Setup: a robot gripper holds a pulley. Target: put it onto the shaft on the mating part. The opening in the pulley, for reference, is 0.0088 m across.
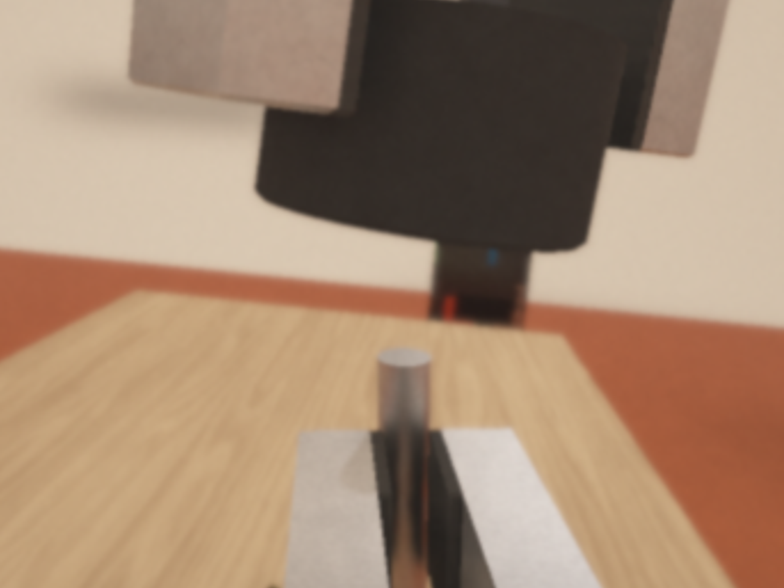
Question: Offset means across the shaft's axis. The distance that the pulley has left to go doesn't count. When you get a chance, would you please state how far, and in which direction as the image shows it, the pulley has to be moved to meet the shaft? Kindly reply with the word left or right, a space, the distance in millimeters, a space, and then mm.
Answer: left 1 mm
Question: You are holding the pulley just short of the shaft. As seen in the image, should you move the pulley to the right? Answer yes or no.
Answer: No
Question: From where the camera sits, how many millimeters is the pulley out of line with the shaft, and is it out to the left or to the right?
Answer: 1 mm, to the right
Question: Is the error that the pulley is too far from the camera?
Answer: No
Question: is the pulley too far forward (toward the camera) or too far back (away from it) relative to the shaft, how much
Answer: too far forward, 23 mm
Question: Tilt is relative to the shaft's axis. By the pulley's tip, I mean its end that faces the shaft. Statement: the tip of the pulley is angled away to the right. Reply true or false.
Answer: false
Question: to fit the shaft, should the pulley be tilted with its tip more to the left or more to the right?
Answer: right
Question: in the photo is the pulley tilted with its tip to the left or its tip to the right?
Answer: left
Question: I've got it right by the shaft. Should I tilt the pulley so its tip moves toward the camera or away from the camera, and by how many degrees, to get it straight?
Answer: Tip away from the camera, 2°
